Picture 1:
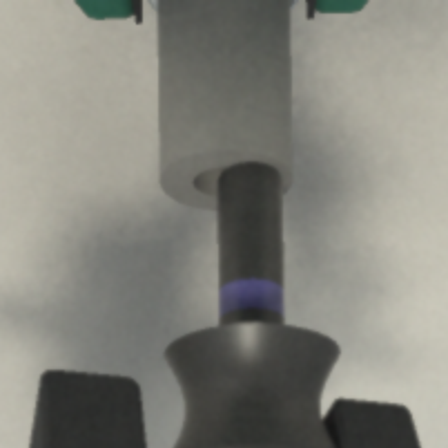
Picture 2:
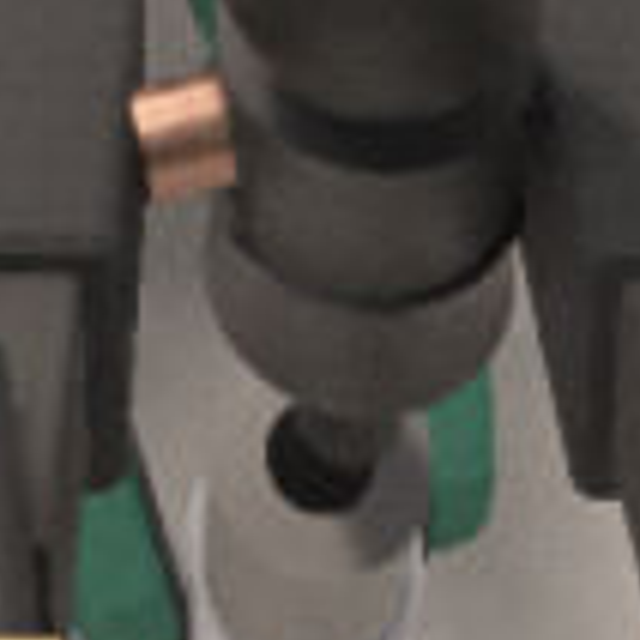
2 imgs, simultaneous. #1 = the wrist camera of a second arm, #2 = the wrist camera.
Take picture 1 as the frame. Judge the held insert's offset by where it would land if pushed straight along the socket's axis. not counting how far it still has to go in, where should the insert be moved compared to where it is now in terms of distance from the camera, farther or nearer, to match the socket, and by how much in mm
farther, 1 mm

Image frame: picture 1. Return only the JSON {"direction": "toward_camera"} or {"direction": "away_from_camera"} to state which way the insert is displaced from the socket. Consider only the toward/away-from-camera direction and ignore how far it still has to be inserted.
{"direction": "toward_camera"}

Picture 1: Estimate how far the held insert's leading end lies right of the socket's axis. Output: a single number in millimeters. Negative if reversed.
2

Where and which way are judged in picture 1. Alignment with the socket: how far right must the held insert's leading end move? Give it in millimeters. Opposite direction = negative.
-2

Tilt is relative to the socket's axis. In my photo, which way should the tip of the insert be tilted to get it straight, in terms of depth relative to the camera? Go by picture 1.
Toward the camera
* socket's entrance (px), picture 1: [226, 182]
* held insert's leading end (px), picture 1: [250, 179]
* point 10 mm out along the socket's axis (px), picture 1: [227, 291]
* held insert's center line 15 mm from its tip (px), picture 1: [251, 340]
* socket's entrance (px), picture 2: [320, 455]
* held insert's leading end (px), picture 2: [347, 413]
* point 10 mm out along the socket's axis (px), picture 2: [333, 385]
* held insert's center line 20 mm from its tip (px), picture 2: [361, 220]
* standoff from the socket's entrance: 0 mm
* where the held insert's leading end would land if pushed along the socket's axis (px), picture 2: [347, 416]
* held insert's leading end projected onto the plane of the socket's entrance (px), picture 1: [249, 175]

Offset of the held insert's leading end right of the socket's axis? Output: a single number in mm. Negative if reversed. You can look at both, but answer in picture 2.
1
